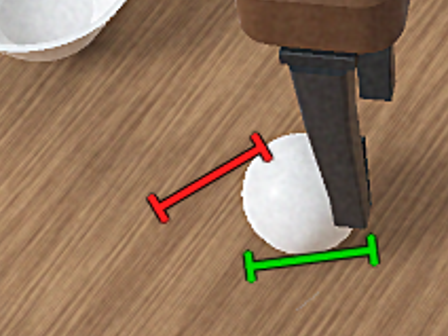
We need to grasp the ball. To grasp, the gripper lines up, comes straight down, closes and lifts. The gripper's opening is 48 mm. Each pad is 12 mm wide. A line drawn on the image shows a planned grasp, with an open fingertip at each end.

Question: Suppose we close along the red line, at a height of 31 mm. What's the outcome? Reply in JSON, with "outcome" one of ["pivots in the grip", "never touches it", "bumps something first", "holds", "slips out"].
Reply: {"outcome": "bumps something first"}
